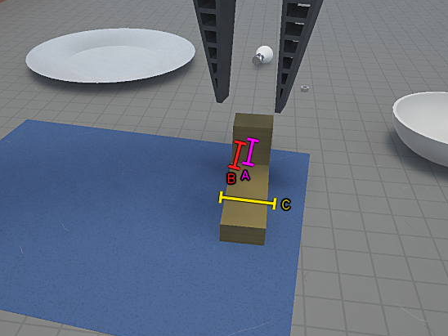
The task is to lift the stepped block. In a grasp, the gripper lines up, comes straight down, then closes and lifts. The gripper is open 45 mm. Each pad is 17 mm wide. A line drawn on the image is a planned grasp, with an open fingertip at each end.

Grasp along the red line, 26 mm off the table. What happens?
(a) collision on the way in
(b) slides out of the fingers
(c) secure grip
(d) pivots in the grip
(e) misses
a
